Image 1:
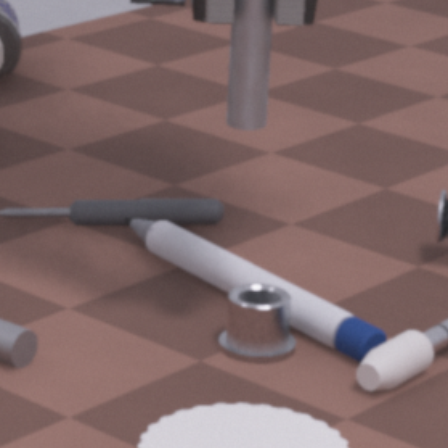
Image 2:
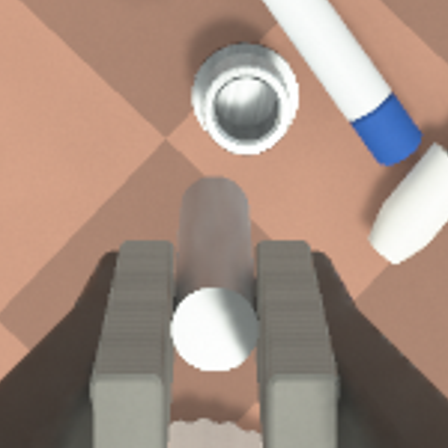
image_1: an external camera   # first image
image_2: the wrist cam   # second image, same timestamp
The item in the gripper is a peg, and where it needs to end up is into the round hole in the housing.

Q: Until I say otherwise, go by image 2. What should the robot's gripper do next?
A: Swing the peg's back end 3.1 deg up in the image, pivoting on its leading end. Move the peg 6.2 mm right and 4.0 mm up in the image. Then slide it straight in.
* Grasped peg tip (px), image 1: (246, 123)
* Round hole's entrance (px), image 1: (259, 294)
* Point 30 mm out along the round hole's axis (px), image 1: (265, 191)
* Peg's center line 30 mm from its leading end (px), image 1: (252, 13)
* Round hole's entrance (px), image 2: (246, 110)
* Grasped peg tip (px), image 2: (214, 209)
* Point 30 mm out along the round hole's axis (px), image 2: (251, 150)
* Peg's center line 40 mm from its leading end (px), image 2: (215, 322)
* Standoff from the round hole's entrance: 50.4 mm
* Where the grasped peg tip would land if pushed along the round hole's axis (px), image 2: (214, 131)
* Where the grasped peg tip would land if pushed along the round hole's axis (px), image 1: (238, 300)
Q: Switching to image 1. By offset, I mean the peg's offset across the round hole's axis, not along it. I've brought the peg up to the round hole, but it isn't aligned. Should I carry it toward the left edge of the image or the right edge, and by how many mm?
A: The right edge, 5.9 mm
